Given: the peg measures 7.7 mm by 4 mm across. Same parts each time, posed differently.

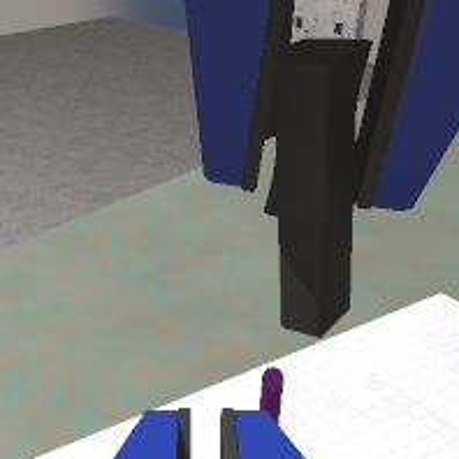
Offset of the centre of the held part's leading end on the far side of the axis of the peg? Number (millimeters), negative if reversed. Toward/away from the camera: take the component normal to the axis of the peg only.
4
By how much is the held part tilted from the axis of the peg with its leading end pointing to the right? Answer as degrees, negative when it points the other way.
6
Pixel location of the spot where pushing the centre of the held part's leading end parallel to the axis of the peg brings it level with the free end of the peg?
(308, 371)

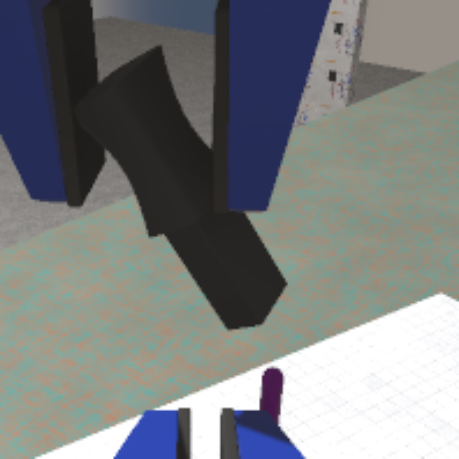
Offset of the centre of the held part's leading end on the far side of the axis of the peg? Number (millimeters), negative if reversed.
2
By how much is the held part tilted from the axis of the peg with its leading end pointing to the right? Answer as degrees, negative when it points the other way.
33
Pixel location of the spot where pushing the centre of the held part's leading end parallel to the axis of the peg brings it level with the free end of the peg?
(252, 369)

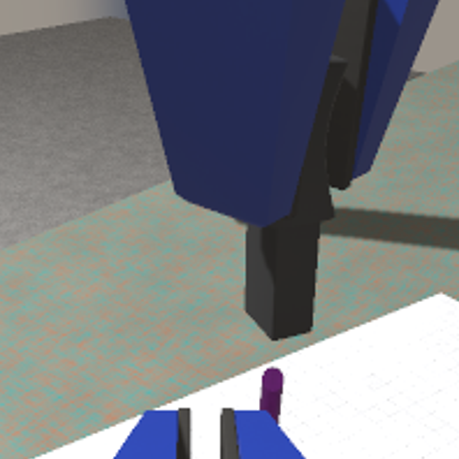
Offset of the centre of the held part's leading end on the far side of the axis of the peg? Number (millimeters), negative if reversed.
3
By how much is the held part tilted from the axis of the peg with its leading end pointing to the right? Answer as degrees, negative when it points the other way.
3
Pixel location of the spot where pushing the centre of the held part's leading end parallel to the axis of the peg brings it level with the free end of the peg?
(272, 368)
